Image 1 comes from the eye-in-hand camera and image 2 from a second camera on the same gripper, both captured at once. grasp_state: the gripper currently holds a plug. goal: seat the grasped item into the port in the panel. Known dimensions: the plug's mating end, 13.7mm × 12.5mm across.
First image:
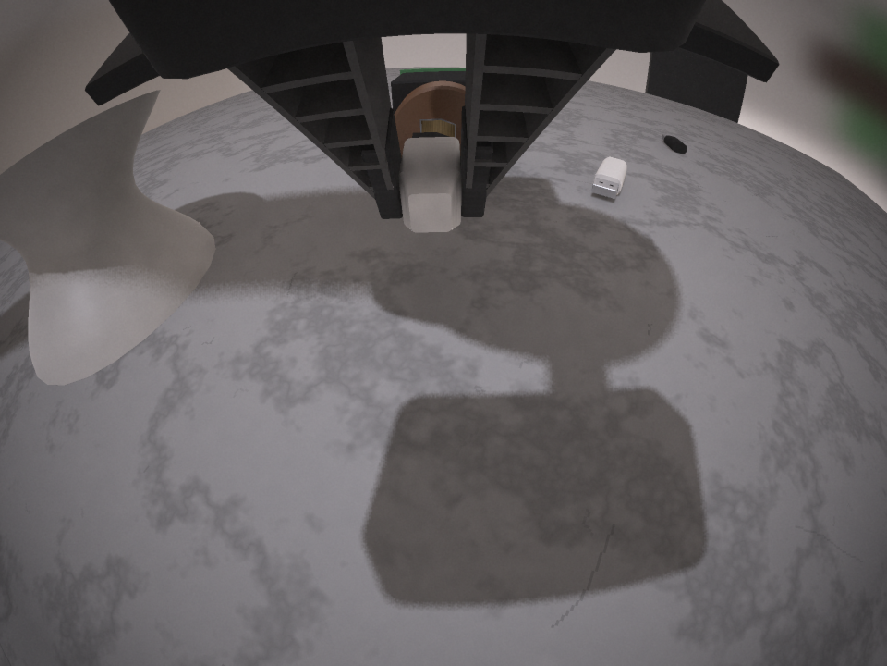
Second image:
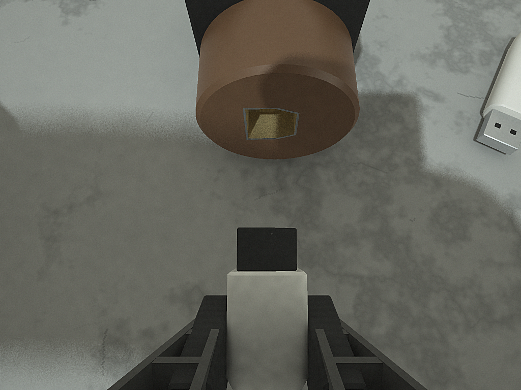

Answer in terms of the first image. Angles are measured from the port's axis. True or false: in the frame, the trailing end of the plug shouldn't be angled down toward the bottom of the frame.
True
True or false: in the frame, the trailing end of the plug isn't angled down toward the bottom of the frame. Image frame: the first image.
False
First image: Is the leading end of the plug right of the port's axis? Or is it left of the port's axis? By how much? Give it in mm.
Left, 1.3 mm
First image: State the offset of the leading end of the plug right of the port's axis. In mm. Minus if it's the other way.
-1.3
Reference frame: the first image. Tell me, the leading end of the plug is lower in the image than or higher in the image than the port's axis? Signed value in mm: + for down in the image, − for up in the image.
-2.9
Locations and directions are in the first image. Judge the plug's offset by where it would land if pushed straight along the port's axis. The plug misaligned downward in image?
No
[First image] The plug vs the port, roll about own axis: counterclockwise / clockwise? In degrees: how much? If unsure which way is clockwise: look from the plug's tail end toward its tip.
0°
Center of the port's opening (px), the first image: (438, 136)
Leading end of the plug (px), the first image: (433, 150)
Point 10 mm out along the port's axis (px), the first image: (438, 143)
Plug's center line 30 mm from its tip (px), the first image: (431, 203)
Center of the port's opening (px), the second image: (271, 124)
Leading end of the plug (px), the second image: (267, 229)
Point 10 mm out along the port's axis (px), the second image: (271, 158)
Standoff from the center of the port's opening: 29.6 mm
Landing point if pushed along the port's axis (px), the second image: (266, 118)
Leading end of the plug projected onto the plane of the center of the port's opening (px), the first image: (435, 130)
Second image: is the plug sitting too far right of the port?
no
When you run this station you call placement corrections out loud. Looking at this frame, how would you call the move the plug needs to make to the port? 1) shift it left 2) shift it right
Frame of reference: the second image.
2
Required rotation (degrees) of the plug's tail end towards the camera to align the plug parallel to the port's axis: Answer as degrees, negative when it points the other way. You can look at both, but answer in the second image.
12
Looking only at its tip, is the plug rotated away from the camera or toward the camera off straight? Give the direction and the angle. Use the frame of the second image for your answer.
Toward the camera, 12°
